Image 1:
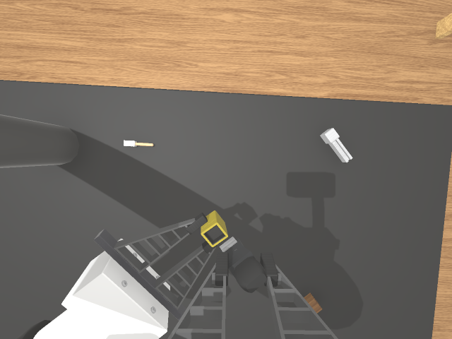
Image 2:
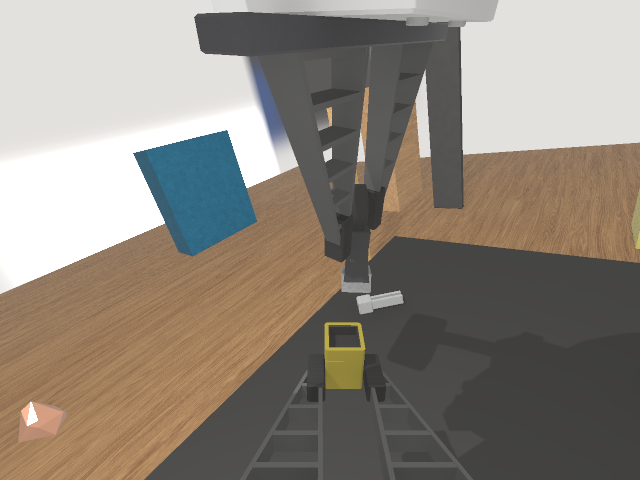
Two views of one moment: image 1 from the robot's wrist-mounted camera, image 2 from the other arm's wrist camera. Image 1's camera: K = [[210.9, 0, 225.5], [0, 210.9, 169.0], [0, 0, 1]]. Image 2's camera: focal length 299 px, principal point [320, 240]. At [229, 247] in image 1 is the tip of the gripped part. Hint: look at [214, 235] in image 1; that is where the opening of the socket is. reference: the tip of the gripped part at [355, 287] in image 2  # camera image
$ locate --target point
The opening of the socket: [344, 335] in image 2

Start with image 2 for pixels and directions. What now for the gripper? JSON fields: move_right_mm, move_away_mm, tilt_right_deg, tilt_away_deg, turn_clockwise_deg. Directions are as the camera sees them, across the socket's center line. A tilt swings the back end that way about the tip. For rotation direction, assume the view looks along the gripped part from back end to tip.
{"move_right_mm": -4.1, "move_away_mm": -9.3, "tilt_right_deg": 2, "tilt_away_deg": -14, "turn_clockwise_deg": -5}
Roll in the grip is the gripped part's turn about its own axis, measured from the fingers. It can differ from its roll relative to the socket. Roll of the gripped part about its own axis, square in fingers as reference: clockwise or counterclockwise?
counterclockwise
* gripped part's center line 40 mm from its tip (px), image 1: [252, 277]
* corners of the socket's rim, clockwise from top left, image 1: [204, 234], [216, 225], [225, 236], [212, 244]
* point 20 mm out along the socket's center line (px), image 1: [216, 249]
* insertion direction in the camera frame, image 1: [-0.12, -0.24, 0.96]
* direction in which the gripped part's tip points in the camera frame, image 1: [-0.31, -0.09, 0.95]
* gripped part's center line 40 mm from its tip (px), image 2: [357, 197]
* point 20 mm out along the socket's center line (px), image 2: [345, 299]
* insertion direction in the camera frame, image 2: [0.00, 0.90, 0.43]
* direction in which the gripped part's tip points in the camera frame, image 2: [0.00, 0.98, 0.21]
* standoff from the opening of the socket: 19.9 mm
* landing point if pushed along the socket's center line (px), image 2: [353, 322]
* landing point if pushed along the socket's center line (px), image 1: [226, 233]
